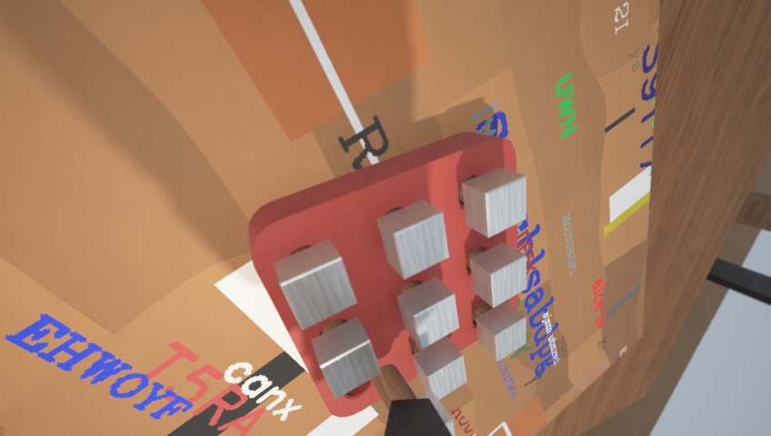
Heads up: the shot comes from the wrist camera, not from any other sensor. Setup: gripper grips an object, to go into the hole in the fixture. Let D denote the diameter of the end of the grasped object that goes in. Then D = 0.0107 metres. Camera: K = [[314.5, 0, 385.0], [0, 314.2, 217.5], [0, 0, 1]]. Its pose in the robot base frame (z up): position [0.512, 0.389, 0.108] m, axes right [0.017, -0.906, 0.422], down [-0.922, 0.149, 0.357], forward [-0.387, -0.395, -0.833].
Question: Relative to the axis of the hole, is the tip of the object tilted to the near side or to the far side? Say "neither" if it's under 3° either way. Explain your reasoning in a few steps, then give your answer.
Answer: If it were straight, the object would be seen about 54° from end-on
It's seen about 49° from end-on
Its back end leans 54 - 49 = 5° to the near side, so its tip points to the far side
Answer: Far side

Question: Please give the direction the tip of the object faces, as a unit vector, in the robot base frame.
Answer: [-0.10, 0.00, -0.99]

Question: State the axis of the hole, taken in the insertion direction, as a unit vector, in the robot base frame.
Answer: [0.00, 0.00, -1.00]

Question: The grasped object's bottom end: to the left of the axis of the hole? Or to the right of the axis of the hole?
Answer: Right

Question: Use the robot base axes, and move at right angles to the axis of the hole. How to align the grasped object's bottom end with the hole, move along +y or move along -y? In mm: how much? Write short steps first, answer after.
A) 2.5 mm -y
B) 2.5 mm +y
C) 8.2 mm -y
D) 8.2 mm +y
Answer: Move right ≈ -11.5 mm, along [0.30, -0.95, 0.00]
Move to the far side ≈ 9.2 mm, along [-0.95, -0.30, 0.00]
y: -11.5 × -0.95 + 9.2 × -0.3 = 8.2 mm
Answer: D

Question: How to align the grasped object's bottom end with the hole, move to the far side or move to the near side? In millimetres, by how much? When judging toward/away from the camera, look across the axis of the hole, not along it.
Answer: Far side, 9.2 mm

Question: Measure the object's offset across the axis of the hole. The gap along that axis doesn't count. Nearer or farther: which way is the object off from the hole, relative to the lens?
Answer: Nearer

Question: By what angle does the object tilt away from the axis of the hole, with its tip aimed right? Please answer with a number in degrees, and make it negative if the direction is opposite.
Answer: -2

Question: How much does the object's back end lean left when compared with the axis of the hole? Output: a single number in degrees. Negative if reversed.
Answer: -2

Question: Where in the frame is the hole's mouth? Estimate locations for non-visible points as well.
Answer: (358,387)

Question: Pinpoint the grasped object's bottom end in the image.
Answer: (385,375)

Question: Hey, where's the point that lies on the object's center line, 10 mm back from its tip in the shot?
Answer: (397,394)

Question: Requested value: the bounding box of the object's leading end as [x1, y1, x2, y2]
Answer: [373, 364, 397, 387]

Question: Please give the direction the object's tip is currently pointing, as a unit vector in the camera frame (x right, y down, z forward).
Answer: [-0.42, -0.26, 0.87]

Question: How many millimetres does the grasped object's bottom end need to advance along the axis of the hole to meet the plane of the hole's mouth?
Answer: 9.0 mm

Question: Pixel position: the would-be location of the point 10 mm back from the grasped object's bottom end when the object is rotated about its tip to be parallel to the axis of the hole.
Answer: (396,396)

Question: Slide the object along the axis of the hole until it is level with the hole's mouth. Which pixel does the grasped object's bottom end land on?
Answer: (376,359)

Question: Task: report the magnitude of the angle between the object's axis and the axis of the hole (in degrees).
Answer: 6°
